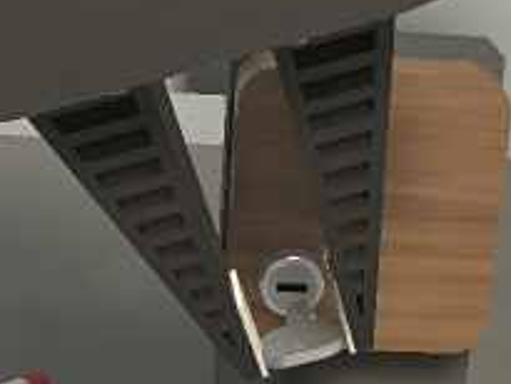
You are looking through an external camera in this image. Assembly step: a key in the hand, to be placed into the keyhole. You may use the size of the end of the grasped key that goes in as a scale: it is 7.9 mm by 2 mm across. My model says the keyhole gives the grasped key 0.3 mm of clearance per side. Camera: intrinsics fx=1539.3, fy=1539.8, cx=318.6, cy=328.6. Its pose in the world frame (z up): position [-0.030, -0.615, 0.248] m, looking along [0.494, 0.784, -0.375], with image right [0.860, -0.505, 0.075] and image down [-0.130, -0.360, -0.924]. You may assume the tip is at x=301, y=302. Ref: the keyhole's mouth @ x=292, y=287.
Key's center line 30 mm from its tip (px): x=303, y=343
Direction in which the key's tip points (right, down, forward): [-0.03, -0.35, 0.93]
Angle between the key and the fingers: 58°
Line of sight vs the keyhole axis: 21°
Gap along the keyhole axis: 0.54 cm
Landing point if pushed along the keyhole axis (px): x=300, y=295
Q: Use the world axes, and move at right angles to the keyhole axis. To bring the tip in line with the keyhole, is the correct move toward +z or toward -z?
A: +z
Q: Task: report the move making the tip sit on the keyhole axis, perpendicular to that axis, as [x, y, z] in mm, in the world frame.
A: [-2.1, 1.0, 2.2]
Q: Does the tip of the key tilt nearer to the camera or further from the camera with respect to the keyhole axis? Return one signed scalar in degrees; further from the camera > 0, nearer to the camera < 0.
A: 2
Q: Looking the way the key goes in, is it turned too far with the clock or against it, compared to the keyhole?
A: Against it
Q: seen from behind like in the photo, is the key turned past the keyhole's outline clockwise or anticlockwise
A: anticlockwise
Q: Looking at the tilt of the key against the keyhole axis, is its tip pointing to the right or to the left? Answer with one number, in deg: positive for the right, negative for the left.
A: 3
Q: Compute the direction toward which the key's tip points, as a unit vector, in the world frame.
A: [0.48, 0.88, -0.03]
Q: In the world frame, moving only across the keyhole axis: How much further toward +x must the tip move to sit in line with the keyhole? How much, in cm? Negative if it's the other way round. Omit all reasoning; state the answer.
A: -0.21
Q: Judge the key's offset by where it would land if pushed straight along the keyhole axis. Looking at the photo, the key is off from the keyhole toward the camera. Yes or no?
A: No
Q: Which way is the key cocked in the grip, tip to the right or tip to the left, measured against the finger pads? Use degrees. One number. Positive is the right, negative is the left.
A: 3
